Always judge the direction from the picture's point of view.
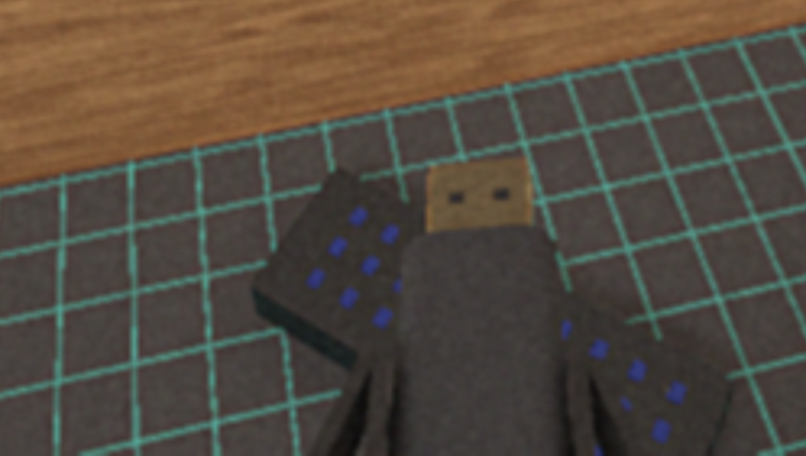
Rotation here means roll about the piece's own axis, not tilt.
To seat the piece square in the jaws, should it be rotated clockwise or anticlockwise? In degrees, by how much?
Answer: Clockwise, 7°
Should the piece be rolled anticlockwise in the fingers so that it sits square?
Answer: No
